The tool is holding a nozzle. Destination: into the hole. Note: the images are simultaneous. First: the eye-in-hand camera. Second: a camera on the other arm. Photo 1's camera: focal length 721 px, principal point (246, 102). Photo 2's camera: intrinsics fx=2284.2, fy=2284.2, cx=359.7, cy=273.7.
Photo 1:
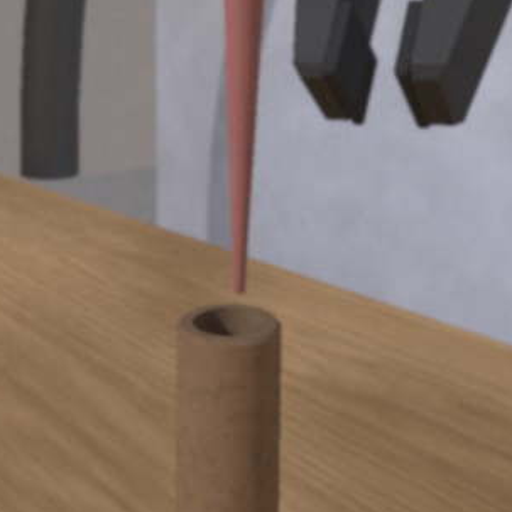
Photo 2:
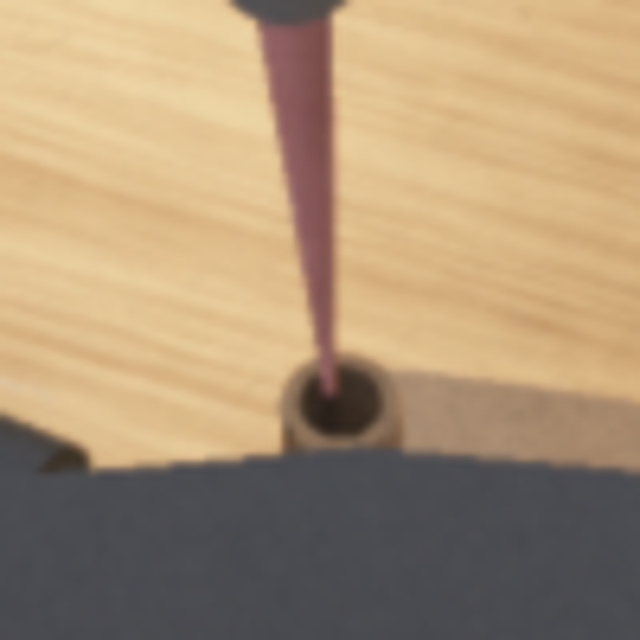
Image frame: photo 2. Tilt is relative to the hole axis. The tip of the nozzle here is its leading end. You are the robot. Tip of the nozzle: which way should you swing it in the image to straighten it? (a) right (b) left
b
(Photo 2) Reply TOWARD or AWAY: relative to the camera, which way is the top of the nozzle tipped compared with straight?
AWAY
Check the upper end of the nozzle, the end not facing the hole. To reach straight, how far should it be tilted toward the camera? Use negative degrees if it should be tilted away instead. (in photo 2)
3°
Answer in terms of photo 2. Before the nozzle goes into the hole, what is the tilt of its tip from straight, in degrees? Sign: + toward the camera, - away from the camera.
+3°
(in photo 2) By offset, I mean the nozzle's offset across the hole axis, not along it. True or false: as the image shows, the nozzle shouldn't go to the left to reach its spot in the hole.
True
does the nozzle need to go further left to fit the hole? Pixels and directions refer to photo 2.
no
